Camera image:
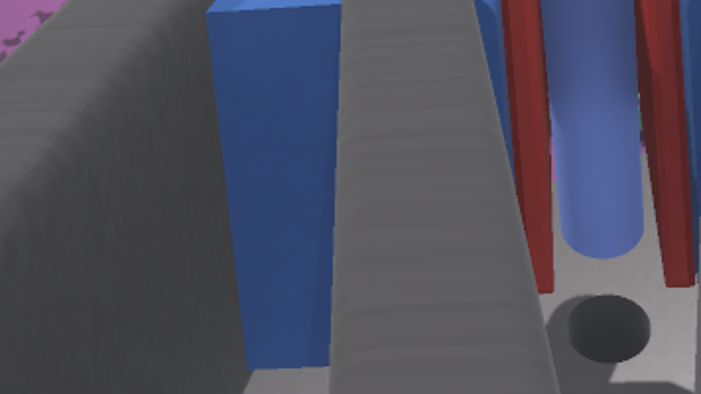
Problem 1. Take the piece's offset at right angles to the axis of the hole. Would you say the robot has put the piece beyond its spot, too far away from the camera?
Yes
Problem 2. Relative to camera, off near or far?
Far
